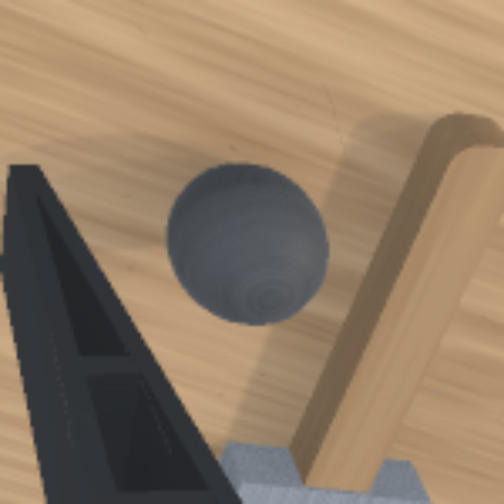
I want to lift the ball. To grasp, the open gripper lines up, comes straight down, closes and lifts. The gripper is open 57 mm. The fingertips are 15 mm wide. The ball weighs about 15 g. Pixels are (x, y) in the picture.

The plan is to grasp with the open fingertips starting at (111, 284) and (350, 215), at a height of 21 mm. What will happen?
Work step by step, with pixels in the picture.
Way in: clear.
The fingers overlap it by 15 mm from their tips.
Width at the pads: 35 mm
Once gripped, the pads press on it about 10° from head-on.
Weight: about 15 g
Center of mass: (246, 242), 2 mm horizontally from the middle of where it's gripped
The pads can hold that.
Answer: It's held firmly, and lifts cleanly.
